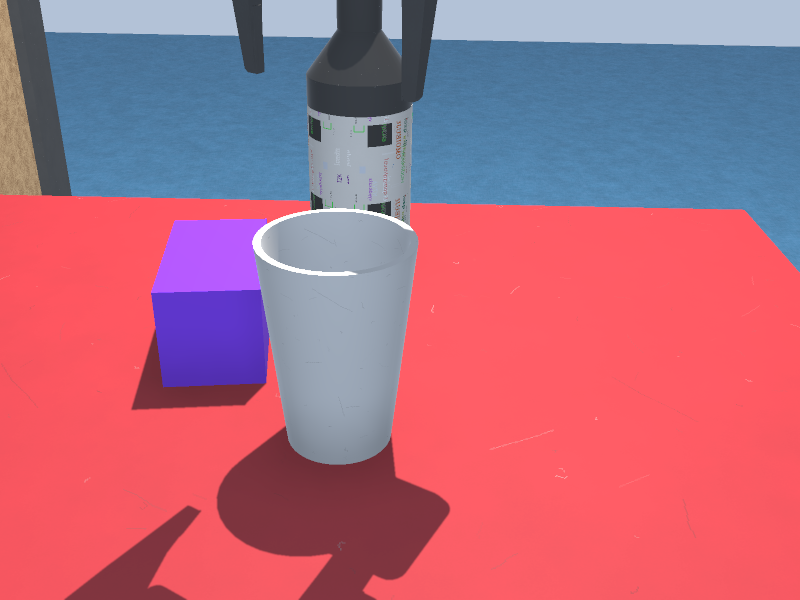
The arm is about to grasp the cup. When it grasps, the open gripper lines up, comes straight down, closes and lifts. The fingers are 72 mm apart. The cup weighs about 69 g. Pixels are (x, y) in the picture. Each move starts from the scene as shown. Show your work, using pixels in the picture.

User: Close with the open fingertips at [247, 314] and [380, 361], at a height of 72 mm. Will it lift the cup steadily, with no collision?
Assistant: Way in: clear.
The fingers overlap it by 33 mm from their tips.
They only catch its edge, so the first finger pushes it aside.
Answer: No

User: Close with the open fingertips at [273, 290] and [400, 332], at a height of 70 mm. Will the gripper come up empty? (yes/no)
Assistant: Way in: a finger hits the cup at [403, 260].
Answer: yes
